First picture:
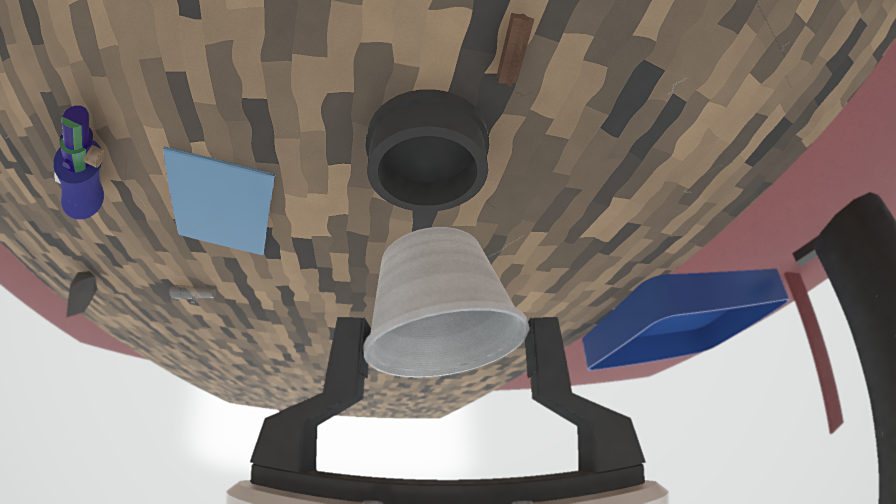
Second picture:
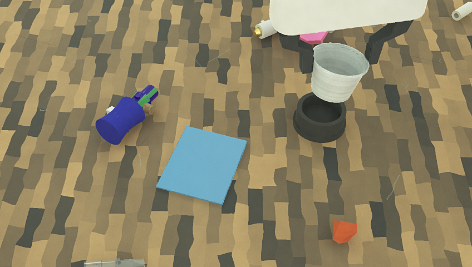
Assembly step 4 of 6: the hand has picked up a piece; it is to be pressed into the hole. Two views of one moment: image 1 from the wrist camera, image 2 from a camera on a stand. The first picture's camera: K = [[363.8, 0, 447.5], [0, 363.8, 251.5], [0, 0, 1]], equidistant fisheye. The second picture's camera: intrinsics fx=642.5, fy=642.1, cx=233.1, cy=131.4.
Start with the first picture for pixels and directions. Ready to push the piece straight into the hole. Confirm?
No. Tilt the piece's rear end 7° to the left and 5° further from the camera, pivoting on its leading end. Shift the piece 1 mm to the left and 10 mm nearer to the camera. Then guide it straight in.

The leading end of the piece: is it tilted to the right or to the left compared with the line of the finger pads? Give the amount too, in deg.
Left, 10°
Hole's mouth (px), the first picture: [427, 174]
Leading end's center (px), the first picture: [431, 260]
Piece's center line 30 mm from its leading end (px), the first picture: [446, 343]
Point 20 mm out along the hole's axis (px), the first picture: [428, 217]
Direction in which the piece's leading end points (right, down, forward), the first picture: [-0.17, -0.79, 0.60]
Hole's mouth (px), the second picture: [321, 108]
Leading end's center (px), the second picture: [330, 90]
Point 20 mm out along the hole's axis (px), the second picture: [324, 91]
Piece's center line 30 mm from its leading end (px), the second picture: [339, 61]
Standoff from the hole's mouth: 31 mm
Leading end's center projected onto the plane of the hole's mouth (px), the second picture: [325, 115]
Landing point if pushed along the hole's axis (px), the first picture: [430, 191]
